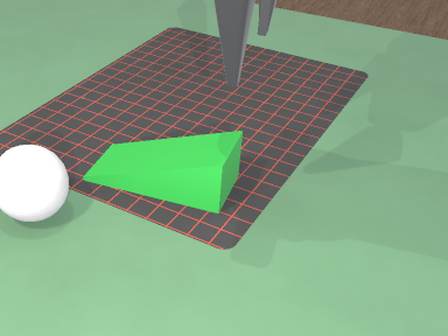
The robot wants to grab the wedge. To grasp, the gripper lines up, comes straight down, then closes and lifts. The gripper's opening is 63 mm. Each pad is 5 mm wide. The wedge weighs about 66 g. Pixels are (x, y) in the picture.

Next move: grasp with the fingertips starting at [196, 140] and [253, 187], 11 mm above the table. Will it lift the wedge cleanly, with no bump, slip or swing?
No
